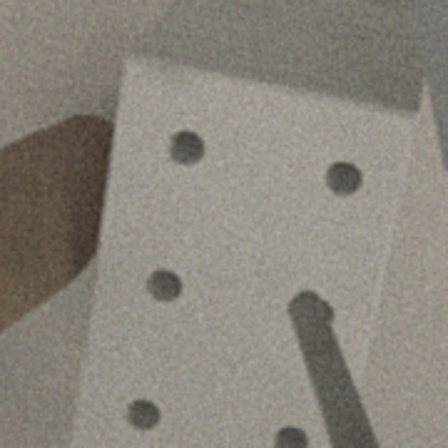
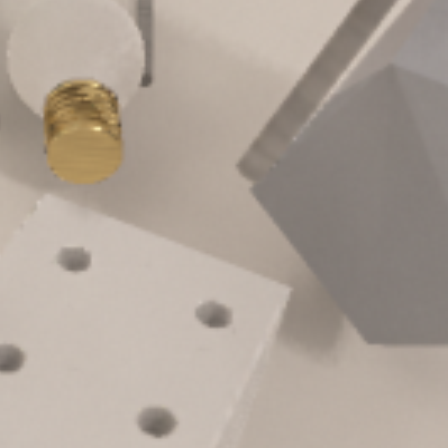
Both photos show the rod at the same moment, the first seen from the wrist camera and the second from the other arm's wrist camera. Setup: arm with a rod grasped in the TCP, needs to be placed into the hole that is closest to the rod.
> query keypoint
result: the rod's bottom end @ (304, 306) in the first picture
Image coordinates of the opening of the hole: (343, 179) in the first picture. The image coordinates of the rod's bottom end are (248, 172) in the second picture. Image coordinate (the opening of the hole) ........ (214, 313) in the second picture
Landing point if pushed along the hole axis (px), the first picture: (340, 180)
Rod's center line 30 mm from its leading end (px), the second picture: (368, 13)
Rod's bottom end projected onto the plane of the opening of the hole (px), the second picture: (211, 314)
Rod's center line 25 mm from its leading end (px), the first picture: (346, 421)
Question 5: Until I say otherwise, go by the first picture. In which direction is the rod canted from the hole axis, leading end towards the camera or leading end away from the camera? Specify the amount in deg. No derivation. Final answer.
Away, 15 degrees
